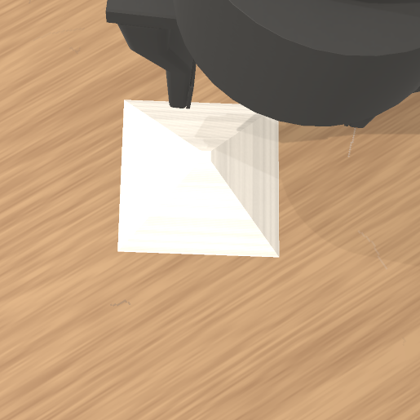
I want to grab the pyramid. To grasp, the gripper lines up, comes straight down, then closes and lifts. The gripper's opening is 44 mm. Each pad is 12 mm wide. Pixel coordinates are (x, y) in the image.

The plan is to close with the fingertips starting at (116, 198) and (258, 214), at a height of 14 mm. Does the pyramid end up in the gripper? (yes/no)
no
